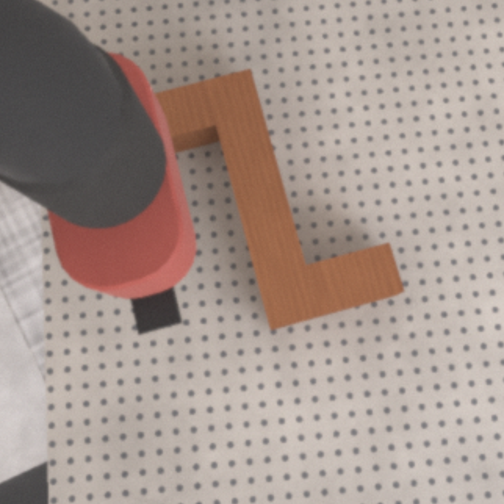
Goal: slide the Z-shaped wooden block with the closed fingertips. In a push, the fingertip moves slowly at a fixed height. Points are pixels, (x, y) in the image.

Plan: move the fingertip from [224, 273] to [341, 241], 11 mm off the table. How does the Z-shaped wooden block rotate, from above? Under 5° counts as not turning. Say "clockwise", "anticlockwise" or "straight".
anticlockwise

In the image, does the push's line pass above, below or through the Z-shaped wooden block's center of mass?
Below it
